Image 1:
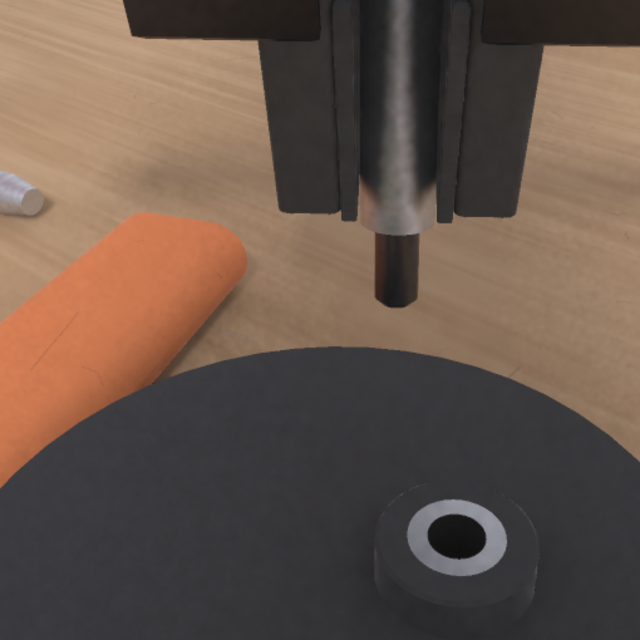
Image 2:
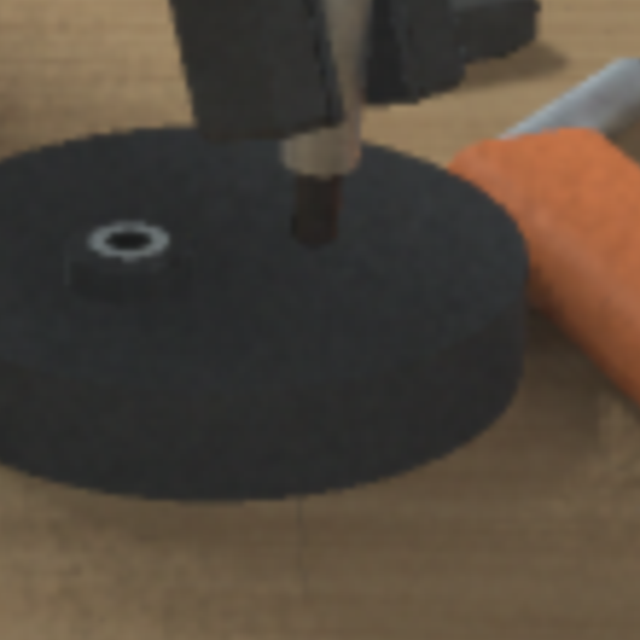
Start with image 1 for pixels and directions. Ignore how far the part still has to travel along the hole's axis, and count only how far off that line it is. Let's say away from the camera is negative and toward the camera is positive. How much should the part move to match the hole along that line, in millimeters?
+29.2 mm
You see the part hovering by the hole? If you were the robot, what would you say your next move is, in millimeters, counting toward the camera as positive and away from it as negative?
+29.2 mm
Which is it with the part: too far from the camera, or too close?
Too far from the camera, 29.2 mm.
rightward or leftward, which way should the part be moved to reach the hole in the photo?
rightward
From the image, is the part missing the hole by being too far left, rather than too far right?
Yes
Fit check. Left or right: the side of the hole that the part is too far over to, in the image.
Left
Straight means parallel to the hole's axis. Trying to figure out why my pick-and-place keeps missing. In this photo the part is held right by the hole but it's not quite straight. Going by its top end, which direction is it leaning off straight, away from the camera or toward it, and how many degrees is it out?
Away from the camera, 5.1°
